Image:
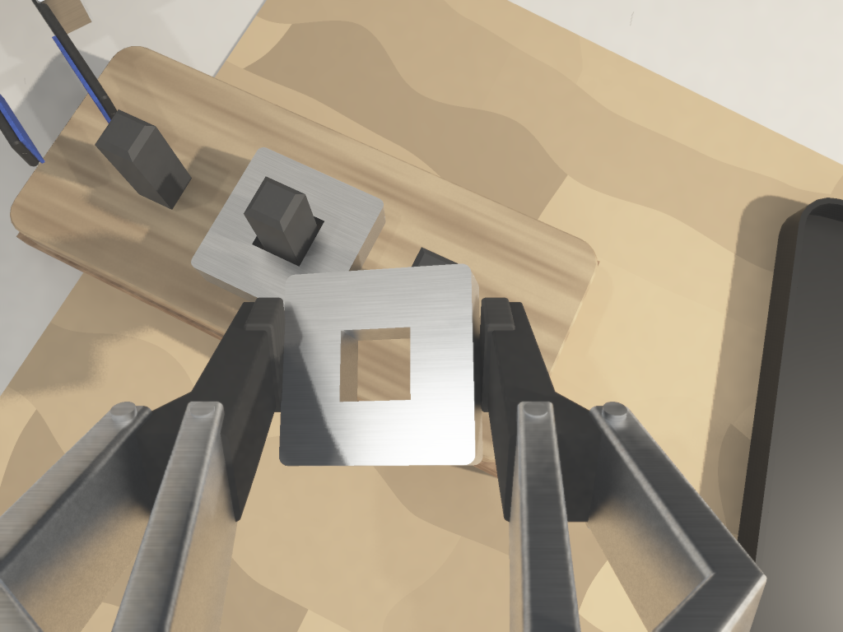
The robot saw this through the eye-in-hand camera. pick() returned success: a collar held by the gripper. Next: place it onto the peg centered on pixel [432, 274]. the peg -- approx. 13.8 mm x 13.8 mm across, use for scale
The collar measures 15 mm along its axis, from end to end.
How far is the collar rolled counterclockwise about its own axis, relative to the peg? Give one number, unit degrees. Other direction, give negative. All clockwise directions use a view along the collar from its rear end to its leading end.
26
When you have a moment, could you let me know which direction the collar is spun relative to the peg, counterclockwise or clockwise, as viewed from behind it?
Counterclockwise
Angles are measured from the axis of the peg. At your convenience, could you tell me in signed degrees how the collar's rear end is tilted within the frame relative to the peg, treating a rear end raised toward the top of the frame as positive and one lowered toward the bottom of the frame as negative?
-3°
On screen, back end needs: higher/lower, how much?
Higher, 3°
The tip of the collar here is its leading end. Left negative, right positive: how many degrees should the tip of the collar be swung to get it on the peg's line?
-12°
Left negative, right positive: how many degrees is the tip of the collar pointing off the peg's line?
12°
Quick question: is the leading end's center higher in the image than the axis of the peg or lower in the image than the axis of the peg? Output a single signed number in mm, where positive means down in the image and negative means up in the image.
31.0
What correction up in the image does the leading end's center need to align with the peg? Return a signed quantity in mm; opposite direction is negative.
31.0
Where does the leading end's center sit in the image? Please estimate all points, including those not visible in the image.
[390, 372]
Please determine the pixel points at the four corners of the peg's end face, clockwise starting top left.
[424, 253], [454, 266], [440, 295], [410, 281]
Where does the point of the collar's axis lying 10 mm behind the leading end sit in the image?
[380, 367]
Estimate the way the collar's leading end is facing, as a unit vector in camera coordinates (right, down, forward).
[0.21, 0.21, 0.96]
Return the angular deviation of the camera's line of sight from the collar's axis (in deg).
17
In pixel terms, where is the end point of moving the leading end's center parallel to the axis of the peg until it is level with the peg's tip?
[391, 379]
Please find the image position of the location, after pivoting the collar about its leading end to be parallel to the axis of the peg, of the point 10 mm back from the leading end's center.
[388, 365]
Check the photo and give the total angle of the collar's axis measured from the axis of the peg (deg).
12
